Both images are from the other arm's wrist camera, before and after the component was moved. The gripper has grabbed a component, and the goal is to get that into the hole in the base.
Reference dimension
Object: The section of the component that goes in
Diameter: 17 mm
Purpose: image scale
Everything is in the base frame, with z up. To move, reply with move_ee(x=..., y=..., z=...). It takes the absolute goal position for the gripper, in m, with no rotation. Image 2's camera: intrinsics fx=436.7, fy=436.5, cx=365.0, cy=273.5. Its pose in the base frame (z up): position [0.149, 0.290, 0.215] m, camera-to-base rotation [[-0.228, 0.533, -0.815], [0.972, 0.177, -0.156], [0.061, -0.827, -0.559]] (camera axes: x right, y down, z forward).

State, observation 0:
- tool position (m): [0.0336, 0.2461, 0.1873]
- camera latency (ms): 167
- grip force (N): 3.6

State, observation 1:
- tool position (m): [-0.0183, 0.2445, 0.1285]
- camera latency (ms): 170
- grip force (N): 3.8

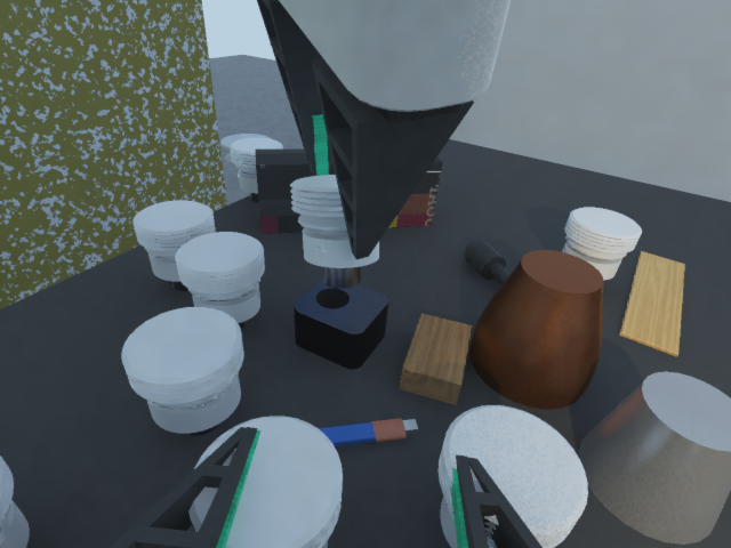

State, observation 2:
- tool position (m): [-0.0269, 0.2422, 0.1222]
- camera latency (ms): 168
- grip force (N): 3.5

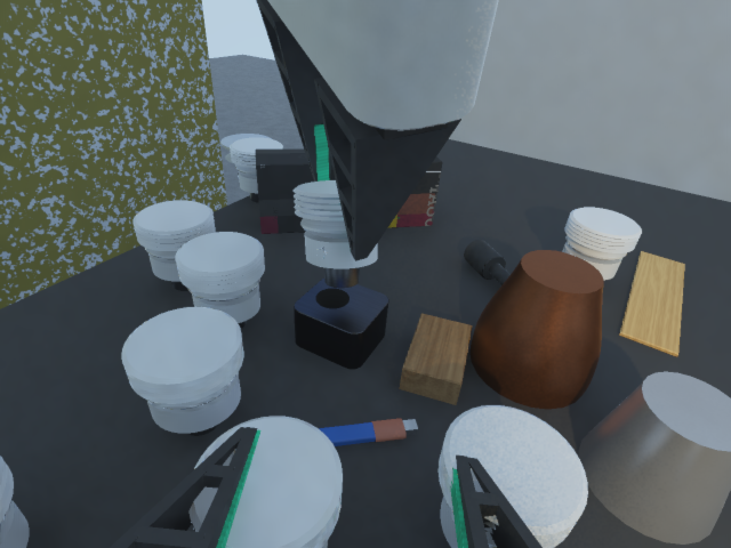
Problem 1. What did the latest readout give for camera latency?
168 ms

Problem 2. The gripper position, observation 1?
[-0.0183, 0.2445, 0.1285]

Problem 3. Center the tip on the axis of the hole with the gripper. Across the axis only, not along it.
move_ee(x=-0.0303, y=0.2365, z=0.1222)
